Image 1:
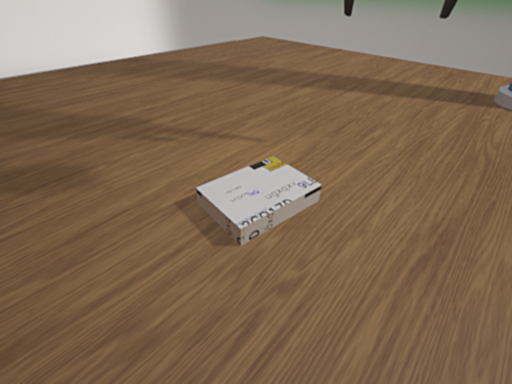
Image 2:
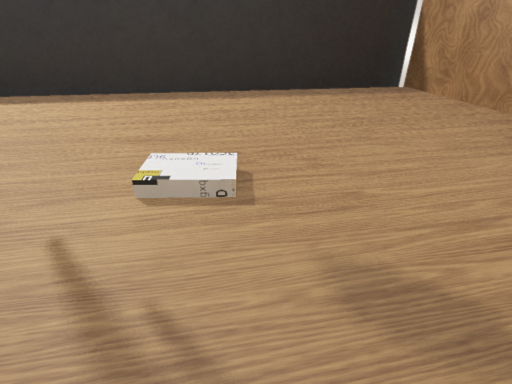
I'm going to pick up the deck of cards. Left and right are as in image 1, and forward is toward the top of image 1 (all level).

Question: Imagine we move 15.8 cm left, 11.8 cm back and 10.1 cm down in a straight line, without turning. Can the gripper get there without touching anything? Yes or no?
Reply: Yes
